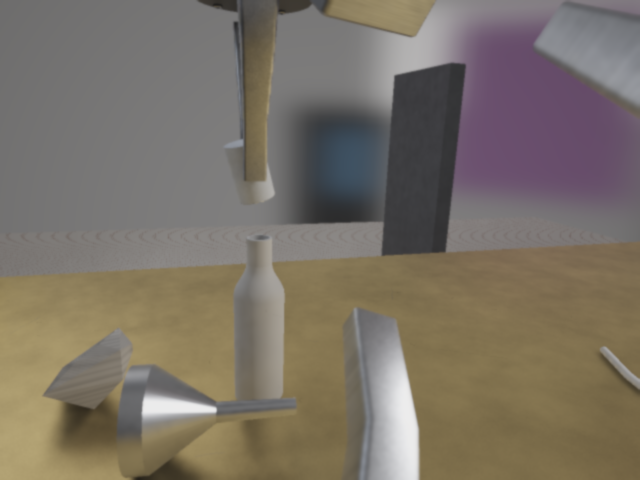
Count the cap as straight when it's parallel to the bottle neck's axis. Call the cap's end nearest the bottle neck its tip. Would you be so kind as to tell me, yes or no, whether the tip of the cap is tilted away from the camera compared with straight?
Yes

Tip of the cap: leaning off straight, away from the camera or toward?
Away

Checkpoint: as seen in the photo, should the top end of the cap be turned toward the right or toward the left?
right

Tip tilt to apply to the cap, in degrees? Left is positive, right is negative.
+14°

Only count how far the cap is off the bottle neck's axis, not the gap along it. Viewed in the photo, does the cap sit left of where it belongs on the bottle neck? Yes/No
Yes

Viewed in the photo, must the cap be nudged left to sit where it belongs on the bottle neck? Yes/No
No
